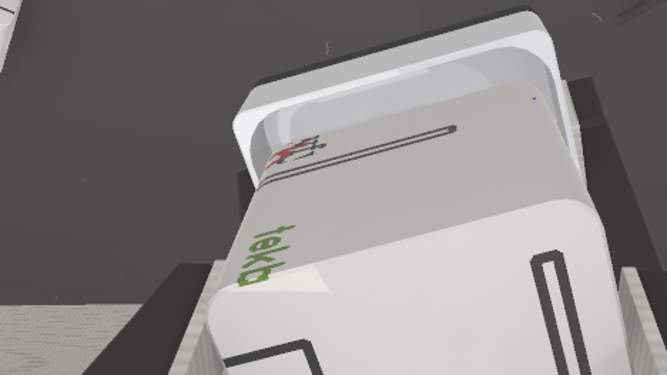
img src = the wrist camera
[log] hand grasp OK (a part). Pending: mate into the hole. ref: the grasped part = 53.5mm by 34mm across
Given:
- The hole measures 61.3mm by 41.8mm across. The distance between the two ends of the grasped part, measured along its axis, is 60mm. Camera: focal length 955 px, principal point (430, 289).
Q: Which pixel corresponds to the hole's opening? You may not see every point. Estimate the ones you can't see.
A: (417, 178)

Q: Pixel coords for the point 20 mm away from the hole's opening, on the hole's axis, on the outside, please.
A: (416, 216)

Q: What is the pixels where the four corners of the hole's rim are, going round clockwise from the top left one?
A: (236, 120), (544, 34), (587, 232), (305, 304)

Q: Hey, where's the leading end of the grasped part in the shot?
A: (422, 196)

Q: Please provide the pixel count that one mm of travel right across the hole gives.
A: 5.0

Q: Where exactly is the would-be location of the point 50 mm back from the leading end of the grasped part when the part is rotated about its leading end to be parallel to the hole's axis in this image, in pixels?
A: (422, 321)

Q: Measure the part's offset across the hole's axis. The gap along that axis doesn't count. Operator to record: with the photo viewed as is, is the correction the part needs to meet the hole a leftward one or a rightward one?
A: Leftward

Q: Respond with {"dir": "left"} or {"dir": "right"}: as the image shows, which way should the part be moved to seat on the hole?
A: {"dir": "left"}

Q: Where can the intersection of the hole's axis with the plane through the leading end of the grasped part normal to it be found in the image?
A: (416, 196)

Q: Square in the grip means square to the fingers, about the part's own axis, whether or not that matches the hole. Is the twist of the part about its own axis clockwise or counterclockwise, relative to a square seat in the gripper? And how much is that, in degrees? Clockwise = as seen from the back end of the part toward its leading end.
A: counterclockwise, 16°

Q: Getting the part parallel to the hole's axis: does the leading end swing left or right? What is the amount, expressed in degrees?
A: 0°

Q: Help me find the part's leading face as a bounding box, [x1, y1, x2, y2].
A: [261, 76, 574, 304]

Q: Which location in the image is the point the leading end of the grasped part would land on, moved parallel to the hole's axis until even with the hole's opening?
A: (421, 178)

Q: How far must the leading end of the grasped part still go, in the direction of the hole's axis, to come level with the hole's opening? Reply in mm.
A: 10 mm
